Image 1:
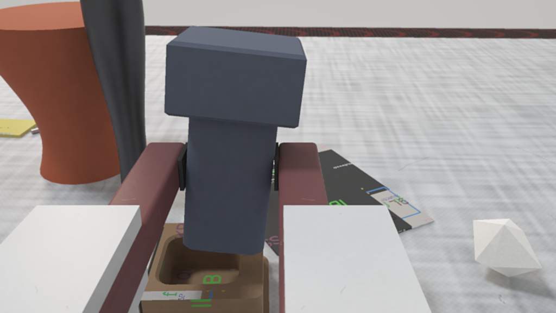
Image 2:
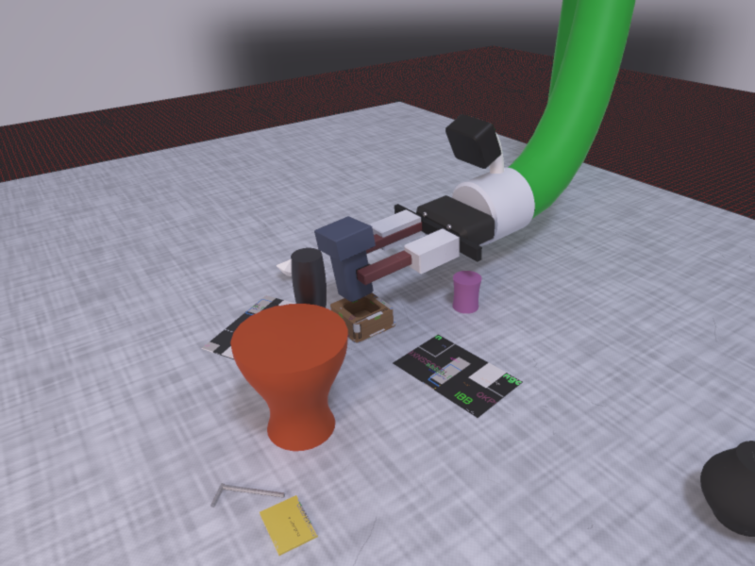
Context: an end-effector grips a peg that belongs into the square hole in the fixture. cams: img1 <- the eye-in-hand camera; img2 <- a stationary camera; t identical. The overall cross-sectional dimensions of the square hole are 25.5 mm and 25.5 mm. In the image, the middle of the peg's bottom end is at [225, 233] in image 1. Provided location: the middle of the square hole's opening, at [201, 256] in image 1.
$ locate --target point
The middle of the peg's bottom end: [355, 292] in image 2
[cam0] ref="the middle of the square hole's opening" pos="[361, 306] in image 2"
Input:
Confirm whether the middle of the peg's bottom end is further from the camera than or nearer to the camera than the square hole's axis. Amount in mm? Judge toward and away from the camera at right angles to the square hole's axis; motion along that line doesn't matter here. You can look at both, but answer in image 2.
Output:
7 mm further

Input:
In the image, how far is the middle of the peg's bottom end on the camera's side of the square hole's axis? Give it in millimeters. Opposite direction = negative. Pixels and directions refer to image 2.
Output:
-7

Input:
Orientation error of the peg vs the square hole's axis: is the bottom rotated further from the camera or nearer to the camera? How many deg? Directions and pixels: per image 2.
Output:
3° nearer

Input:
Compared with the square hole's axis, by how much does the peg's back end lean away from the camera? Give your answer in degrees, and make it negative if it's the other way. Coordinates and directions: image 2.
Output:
3

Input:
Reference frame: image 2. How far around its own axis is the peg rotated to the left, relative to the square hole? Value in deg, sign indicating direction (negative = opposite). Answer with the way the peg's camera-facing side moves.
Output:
1

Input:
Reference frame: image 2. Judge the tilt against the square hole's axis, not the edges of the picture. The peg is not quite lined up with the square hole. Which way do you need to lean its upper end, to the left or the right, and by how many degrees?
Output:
To the right, 8°

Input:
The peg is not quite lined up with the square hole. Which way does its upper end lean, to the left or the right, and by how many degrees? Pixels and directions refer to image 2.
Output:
To the left, 8°

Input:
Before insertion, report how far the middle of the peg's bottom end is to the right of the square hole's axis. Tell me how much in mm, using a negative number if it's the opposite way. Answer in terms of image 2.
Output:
-4

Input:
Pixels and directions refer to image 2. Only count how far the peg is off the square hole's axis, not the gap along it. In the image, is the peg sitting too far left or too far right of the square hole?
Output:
Left

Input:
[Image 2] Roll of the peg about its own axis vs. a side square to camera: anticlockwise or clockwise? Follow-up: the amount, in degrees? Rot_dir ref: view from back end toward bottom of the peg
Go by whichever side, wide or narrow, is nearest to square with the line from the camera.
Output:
28° anticlockwise

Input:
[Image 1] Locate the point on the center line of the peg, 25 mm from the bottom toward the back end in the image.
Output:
[231, 162]

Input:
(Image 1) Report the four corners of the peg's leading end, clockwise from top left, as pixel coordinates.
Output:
[195, 213], [262, 219], [260, 256], [183, 249]

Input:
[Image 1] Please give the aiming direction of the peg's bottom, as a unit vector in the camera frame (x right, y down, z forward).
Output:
[-0.11, 0.93, 0.36]

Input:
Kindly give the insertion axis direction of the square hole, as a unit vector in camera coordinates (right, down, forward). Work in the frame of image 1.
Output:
[0.00, 0.90, 0.44]

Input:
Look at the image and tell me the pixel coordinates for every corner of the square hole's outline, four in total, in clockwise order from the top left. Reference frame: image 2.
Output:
[341, 305], [364, 295], [382, 307], [358, 318]

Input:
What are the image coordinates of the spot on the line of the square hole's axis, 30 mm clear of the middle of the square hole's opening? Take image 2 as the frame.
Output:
[360, 276]

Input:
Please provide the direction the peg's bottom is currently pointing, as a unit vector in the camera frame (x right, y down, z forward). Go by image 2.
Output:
[0.16, 0.86, 0.48]

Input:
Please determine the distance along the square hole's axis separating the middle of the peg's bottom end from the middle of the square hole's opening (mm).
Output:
10

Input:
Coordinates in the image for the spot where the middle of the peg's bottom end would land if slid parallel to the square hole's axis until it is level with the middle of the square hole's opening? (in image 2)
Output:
[356, 301]

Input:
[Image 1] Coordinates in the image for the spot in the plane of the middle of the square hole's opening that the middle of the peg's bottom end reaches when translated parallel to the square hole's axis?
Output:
[227, 257]

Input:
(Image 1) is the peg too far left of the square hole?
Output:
no

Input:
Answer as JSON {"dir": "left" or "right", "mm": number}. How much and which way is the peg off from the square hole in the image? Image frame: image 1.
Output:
{"dir": "right", "mm": 8}
